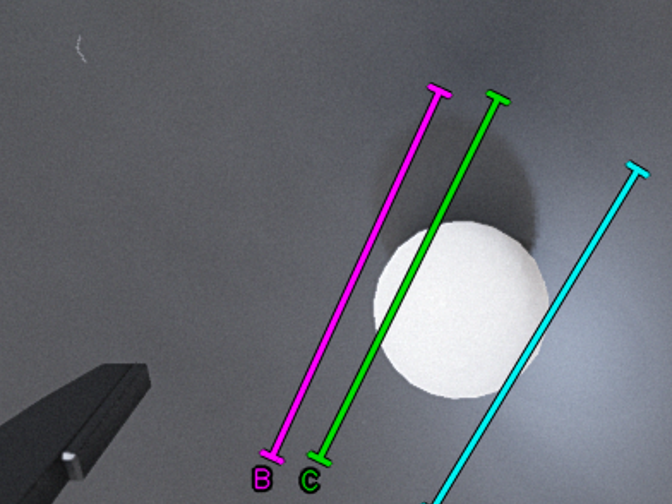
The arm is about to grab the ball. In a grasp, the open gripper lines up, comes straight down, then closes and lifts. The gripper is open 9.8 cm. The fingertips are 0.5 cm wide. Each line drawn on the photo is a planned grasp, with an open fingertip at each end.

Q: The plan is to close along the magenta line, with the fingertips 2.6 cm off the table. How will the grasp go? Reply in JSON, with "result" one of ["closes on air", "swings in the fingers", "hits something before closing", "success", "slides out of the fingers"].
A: {"result": "closes on air"}
